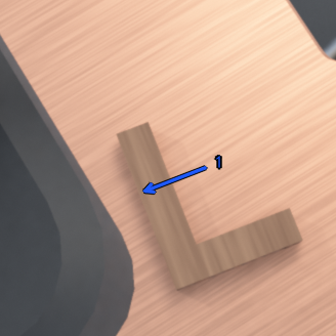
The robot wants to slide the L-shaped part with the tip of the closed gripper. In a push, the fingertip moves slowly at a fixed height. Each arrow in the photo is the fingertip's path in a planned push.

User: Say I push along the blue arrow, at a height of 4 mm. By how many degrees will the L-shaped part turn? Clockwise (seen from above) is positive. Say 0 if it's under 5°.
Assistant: -22
